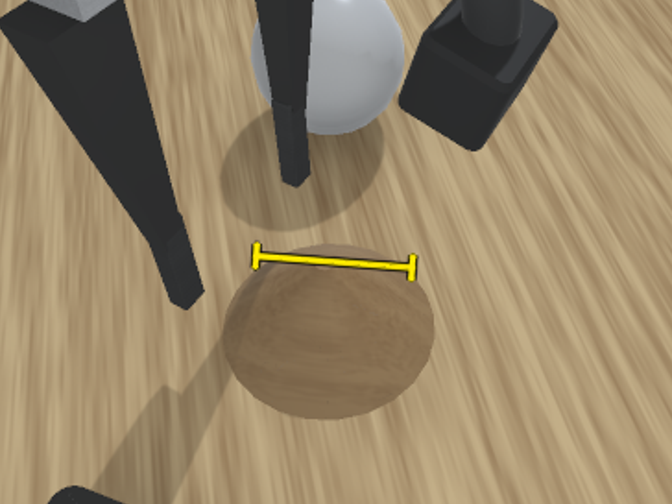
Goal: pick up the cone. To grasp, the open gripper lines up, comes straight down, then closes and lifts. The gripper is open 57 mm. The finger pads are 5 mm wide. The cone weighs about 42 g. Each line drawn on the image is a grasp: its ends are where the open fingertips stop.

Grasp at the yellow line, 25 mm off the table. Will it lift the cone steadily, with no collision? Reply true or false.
false
